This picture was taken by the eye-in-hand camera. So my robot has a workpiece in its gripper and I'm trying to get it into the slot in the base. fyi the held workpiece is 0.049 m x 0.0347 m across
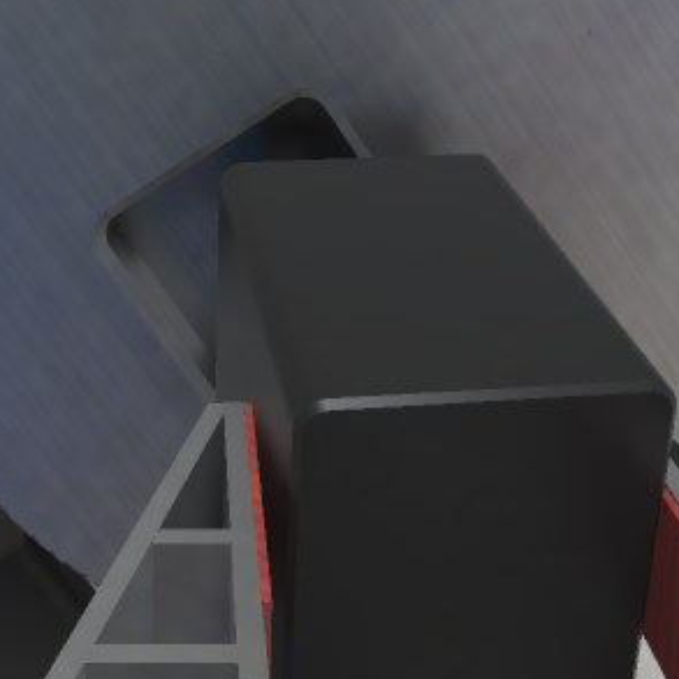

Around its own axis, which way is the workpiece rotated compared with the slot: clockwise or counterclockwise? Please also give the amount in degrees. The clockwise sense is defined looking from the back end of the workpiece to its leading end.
34 deg clockwise
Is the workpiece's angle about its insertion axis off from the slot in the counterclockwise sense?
No.
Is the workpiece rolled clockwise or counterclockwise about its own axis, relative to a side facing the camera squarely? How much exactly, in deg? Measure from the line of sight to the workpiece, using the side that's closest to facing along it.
22 deg clockwise
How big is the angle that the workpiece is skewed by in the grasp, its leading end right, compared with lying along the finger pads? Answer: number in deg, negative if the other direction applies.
-6
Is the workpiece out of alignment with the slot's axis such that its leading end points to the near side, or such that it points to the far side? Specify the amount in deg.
9 deg to the near side
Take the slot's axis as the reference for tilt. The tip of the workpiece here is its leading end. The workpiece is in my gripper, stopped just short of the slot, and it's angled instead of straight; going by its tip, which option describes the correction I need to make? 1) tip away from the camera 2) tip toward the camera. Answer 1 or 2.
1
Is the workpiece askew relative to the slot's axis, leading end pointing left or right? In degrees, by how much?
4 deg left
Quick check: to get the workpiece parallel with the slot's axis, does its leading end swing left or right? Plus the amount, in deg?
4 deg right
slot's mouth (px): (303, 305)
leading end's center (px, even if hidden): (349, 330)
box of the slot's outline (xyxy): [95, 90, 506, 505]
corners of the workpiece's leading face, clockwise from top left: (224, 166), (490, 155), (461, 476), (218, 492)
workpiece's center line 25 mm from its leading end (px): (399, 450)
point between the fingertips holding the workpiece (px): (424, 472)
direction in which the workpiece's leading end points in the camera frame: [-0.11, -0.33, 0.94]
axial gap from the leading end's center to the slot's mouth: 12.3 mm
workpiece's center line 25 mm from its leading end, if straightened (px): (376, 423)
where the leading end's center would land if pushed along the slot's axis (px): (339, 293)
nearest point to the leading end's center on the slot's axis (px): (311, 342)
